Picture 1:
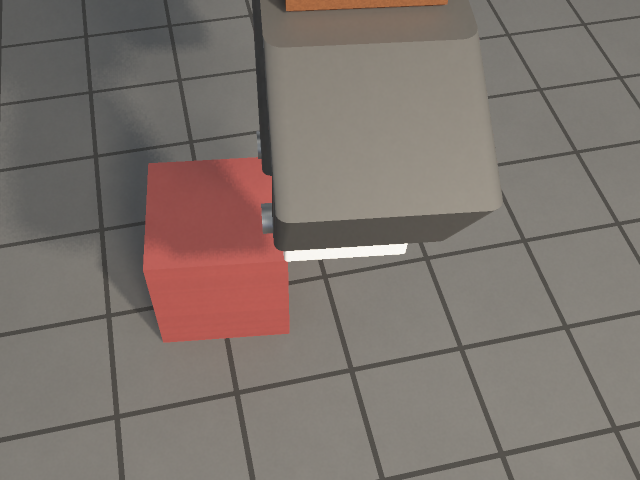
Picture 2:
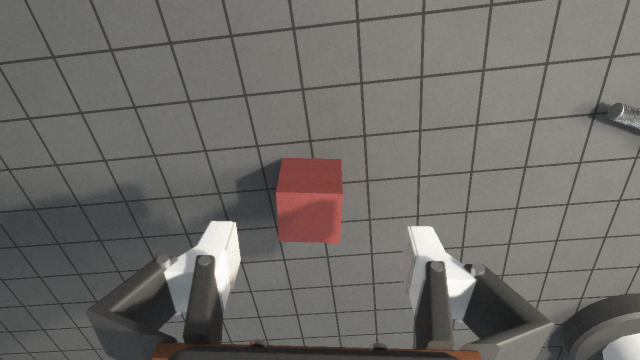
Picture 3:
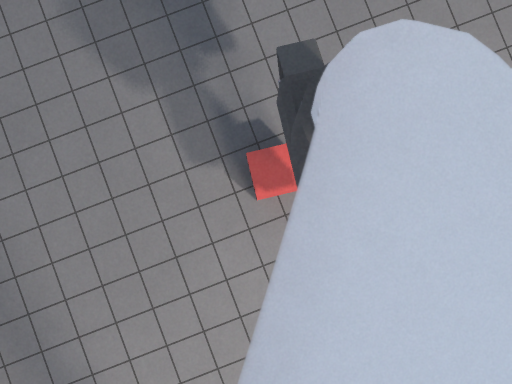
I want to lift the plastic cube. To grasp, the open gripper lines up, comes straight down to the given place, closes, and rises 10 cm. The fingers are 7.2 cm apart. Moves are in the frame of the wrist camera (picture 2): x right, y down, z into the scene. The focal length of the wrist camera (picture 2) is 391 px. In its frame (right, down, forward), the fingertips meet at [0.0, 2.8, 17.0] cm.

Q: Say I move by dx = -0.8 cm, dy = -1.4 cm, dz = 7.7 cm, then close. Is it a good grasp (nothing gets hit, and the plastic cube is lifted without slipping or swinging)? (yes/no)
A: yes

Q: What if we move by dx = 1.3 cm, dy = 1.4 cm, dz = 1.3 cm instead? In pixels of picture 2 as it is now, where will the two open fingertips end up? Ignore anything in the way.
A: [272, 266] and [426, 270]

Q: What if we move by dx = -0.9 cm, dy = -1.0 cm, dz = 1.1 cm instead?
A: [222, 215] and [378, 219]

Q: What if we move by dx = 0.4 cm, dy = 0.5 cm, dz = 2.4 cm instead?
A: [256, 244] and [401, 247]

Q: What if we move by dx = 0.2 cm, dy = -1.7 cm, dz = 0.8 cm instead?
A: [245, 202] and [403, 206]
